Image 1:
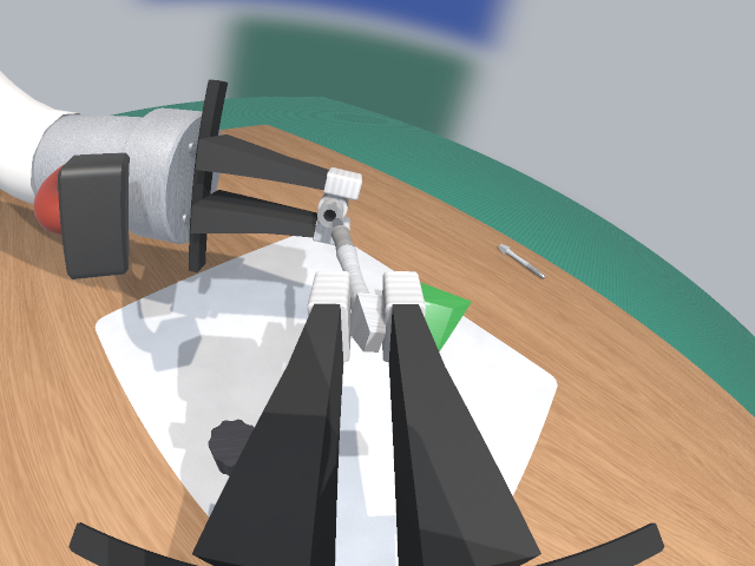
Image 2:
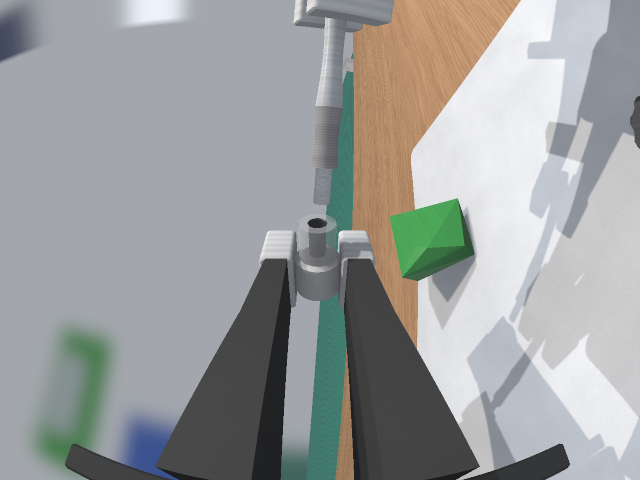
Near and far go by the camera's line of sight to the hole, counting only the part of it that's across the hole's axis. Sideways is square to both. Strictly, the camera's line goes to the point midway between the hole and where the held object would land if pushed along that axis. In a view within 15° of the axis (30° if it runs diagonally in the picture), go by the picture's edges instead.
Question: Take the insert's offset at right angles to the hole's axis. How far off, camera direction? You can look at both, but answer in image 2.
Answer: 3.8 mm too far from the camera.

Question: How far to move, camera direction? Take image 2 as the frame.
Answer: 3.8 mm toward the camera.

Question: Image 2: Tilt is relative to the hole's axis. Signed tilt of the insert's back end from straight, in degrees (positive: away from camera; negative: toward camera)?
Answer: +13°

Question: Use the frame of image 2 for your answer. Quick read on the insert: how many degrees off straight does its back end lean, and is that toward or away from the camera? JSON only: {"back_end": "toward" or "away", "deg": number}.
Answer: {"back_end": "away", "deg": 13}

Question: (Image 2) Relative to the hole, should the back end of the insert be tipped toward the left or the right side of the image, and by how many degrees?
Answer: Toward the left side, 4 degrees

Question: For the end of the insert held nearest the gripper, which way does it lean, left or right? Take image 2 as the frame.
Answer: right

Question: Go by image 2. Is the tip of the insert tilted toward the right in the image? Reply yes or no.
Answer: no

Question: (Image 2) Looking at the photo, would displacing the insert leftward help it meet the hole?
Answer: Yes

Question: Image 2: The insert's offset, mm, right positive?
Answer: 1.0 mm
